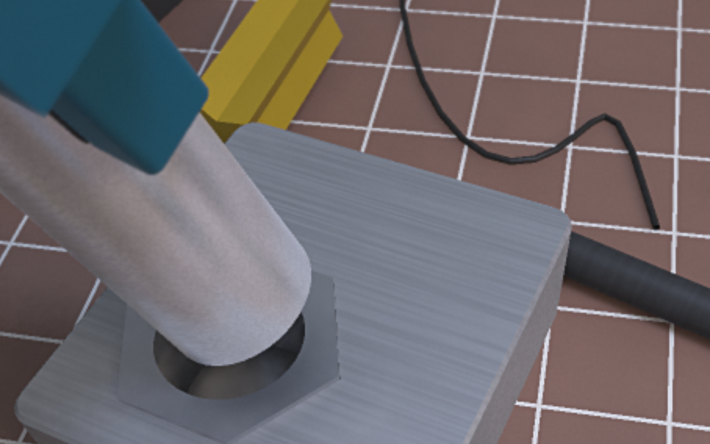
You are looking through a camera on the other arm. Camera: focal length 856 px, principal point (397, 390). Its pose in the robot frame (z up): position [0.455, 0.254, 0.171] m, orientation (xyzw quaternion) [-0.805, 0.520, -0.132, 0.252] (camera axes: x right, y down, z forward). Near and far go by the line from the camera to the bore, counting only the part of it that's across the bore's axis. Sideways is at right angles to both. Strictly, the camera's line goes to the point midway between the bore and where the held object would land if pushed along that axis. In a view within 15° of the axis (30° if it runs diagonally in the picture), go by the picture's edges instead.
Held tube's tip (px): (239, 296)
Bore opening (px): (229, 335)
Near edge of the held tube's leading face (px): (258, 353)
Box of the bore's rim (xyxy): [153, 276, 304, 399]
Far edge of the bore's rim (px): (211, 281)
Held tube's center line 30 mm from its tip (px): (150, 200)
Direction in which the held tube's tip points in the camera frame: [0.37, 0.46, 0.81]
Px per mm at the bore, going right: 4.7

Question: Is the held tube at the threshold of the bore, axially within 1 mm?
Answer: No
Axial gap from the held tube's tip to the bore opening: 12.3 mm
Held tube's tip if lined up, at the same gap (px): (216, 298)
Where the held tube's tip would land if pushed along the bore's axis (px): (251, 333)

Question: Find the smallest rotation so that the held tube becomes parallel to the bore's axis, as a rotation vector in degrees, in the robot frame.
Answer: [16, 10, 0]

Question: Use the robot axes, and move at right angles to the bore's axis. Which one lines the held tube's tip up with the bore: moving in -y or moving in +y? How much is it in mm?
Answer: +y, 4.1 mm

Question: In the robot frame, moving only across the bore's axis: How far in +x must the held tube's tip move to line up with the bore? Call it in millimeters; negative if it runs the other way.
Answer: -2.4

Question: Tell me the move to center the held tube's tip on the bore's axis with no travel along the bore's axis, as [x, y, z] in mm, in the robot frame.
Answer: [-2.4, 4.1, 0.0]

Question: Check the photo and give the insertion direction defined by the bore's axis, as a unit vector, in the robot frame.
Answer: [0.00, 0.00, -1.00]

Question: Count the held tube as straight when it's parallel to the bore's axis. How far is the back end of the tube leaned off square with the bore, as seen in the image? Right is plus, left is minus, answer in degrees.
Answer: -18.5°

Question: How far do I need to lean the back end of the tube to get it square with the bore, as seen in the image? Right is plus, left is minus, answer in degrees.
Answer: 18.5°
